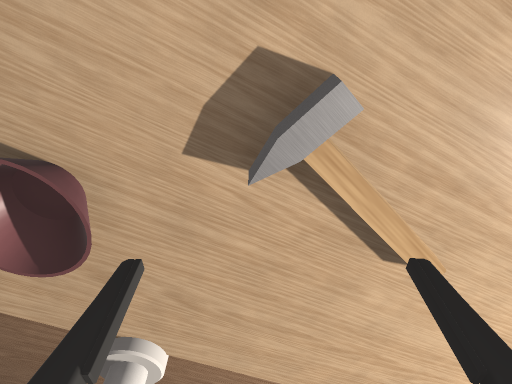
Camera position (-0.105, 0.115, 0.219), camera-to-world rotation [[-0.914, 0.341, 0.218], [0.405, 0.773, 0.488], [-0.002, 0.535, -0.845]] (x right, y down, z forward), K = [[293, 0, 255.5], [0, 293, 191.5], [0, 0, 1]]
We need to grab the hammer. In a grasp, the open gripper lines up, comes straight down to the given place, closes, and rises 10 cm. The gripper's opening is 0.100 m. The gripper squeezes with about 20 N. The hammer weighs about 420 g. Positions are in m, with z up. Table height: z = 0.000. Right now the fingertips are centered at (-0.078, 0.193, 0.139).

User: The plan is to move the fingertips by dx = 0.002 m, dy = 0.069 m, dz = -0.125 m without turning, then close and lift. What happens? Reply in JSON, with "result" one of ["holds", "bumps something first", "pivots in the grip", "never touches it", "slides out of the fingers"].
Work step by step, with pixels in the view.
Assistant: Open fingertips: (236, 208) and (353, 208)
Their height above the table: 0.014 m
Way in: a finger hits the hammer at (357, 208).
Answer: {"result": "bumps something first"}
